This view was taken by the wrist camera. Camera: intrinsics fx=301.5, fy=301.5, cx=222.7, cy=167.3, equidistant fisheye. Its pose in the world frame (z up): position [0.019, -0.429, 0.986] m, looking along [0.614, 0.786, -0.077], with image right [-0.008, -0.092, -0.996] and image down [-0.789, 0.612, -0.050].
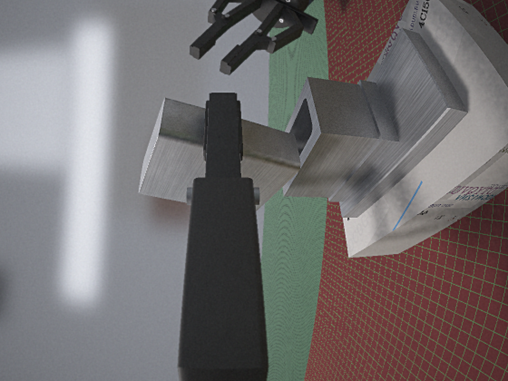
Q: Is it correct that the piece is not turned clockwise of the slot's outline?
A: Yes
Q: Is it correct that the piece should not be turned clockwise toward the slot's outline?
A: No
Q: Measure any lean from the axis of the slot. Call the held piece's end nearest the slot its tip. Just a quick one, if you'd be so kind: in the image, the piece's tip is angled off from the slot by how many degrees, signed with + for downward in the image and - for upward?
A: +10°
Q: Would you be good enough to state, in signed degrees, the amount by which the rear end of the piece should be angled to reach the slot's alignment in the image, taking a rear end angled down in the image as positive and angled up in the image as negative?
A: +10°
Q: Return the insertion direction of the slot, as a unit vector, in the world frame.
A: [0.00, 0.00, -1.00]
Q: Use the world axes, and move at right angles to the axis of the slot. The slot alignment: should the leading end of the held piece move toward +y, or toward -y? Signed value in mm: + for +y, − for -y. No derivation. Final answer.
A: -3
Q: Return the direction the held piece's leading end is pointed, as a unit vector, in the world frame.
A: [0.03, 0.30, -0.95]
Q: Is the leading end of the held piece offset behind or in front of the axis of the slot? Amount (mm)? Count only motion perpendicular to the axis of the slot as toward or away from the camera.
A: In front, 12 mm
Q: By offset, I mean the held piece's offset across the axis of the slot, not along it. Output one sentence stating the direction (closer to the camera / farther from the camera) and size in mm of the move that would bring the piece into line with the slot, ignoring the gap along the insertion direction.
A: Move it 12 mm farther from the camera.
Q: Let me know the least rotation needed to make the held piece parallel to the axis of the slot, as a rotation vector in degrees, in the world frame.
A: [-17, 1, 0]
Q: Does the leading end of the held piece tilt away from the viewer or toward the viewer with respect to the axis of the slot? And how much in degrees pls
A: Away, 14°
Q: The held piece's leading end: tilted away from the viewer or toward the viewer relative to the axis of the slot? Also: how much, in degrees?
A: Away, 14°
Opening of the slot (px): [295, 141]
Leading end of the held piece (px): [271, 177]
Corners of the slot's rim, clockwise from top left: [305, 94], [313, 130], [285, 181], [281, 149]
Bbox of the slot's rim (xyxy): [281, 94, 313, 181]
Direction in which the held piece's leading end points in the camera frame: [0.92, 0.21, 0.32]
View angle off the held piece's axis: 62°
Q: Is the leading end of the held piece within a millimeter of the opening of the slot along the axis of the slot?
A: No
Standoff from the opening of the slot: 16 mm
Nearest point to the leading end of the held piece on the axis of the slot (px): [268, 139]
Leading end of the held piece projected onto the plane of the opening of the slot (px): [300, 178]
